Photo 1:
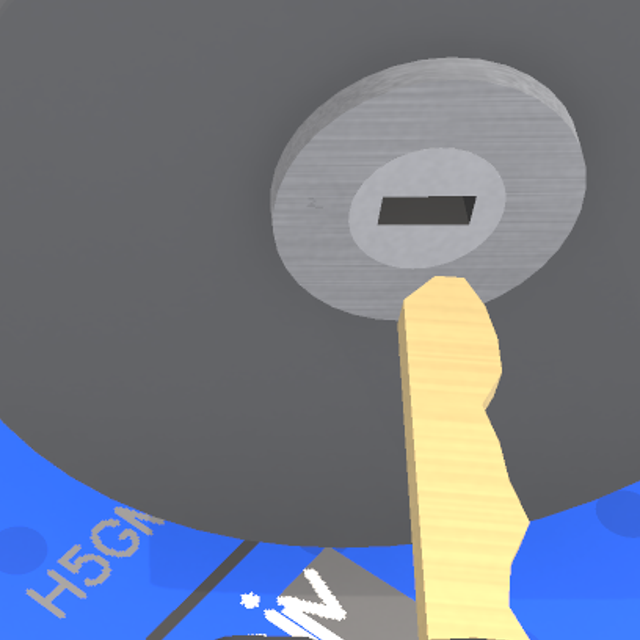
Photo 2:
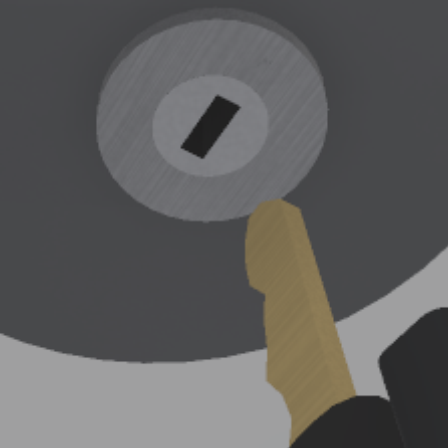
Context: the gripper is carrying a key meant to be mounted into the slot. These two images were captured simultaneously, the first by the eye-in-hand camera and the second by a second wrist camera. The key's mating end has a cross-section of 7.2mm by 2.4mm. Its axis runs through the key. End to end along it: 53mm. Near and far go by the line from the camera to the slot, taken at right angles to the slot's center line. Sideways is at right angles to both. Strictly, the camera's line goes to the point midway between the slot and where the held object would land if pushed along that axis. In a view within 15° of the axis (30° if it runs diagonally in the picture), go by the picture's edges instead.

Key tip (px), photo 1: (446, 289)
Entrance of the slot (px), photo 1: (426, 210)
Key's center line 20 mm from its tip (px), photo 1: (466, 485)
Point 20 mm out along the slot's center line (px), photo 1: (459, 381)
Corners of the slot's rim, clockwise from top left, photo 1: (382, 196), (476, 195), (469, 224), (377, 225)
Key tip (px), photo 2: (264, 214)
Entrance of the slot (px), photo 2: (209, 127)
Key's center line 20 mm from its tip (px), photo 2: (294, 332)
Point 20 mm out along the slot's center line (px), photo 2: (213, 227)
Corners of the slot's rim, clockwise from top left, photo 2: (217, 94), (241, 106), (203, 159), (179, 147)
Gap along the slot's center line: 15.5 mm
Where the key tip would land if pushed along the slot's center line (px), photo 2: (257, 138)
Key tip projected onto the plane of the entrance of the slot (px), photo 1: (420, 159)

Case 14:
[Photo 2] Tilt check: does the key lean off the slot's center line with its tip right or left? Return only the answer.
Left

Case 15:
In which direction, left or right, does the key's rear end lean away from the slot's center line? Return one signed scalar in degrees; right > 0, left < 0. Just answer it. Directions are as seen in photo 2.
5

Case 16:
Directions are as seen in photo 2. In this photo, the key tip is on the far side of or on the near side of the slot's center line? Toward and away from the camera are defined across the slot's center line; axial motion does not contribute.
Far side

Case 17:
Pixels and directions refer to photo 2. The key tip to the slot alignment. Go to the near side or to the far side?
Near side

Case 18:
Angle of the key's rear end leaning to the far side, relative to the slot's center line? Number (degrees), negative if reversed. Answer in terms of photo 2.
-2

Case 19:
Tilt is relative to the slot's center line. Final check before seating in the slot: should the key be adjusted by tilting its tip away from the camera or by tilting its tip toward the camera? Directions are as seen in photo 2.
It should be adjusted by tilting its tip 2° toward the camera.

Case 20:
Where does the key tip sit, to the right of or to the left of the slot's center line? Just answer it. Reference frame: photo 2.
Right
